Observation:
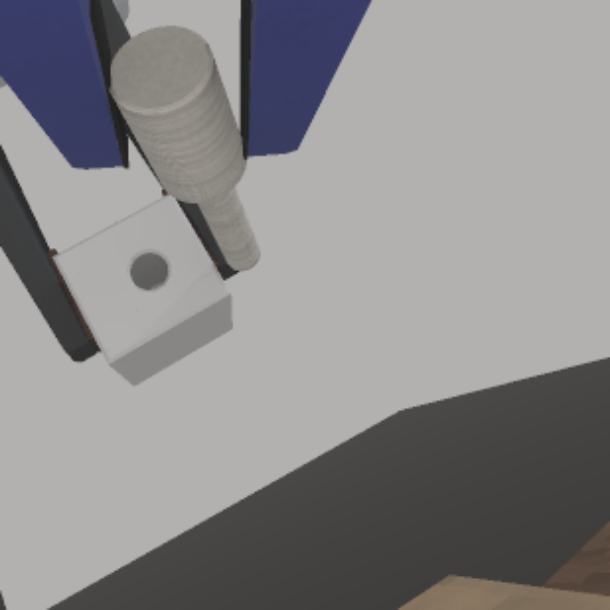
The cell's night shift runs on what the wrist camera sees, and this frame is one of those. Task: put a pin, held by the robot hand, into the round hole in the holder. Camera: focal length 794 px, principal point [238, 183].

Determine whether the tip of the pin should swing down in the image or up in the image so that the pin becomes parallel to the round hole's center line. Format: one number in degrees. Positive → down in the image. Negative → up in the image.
-9

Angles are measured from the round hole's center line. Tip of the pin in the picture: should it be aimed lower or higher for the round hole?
higher

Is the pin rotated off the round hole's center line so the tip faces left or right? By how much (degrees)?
right, 11°

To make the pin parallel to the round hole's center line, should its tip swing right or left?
left

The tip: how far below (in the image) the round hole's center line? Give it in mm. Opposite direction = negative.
-2.6

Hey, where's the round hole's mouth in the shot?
[148, 270]

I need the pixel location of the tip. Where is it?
[243, 254]

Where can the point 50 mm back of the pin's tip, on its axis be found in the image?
[167, 85]

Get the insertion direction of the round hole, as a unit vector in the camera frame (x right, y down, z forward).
[0.00, 0.35, 0.94]

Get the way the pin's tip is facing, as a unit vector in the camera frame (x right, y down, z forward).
[0.19, 0.48, 0.86]

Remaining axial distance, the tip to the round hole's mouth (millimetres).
0.8 mm

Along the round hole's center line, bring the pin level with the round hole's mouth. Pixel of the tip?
[243, 256]

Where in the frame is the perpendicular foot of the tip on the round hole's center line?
[148, 269]

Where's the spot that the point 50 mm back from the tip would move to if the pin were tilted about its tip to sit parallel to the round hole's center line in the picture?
[245, 140]
